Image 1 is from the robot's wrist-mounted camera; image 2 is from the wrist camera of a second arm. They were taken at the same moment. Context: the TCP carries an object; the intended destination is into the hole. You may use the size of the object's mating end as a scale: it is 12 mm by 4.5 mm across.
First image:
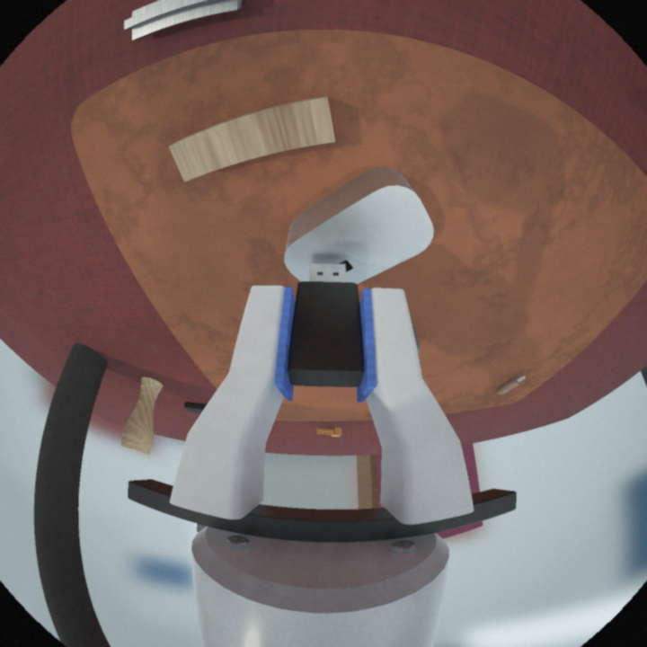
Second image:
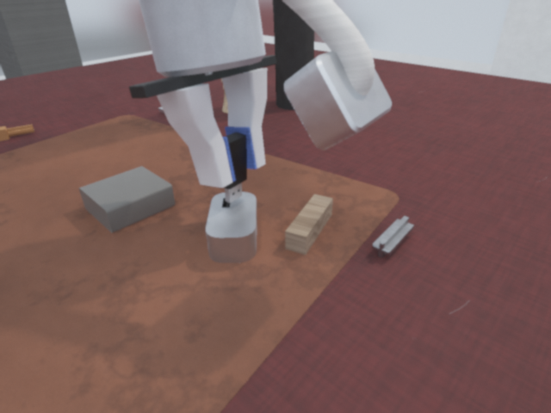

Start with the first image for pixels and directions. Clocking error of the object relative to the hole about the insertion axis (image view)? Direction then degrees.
CW 37 deg
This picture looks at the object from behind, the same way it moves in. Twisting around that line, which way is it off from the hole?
Clockwise.
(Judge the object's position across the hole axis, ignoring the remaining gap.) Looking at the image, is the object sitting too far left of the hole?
Yes
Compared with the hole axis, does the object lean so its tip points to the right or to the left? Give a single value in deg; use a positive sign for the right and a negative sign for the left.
2
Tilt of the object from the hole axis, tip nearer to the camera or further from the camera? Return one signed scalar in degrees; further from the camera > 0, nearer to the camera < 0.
2
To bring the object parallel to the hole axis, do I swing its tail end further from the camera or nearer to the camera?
further
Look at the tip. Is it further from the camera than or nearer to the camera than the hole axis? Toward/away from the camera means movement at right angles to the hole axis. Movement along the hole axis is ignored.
nearer
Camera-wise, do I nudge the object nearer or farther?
farther
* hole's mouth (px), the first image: [336, 271]
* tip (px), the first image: [328, 268]
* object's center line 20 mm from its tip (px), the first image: [327, 310]
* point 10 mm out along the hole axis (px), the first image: [337, 290]
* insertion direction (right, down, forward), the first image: [0.00, -0.79, 0.61]
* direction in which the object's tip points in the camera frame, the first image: [0.03, -0.78, 0.63]
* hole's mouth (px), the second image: [226, 202]
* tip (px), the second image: [233, 198]
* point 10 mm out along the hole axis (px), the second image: [225, 189]
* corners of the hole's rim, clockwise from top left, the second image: [223, 197], [231, 197], [229, 207], [221, 207]
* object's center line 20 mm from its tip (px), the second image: [232, 171]
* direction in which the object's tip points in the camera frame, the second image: [-0.03, 0.85, 0.53]
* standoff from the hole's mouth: 3 mm
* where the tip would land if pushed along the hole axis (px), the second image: [234, 202]
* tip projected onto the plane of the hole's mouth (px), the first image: [328, 263]
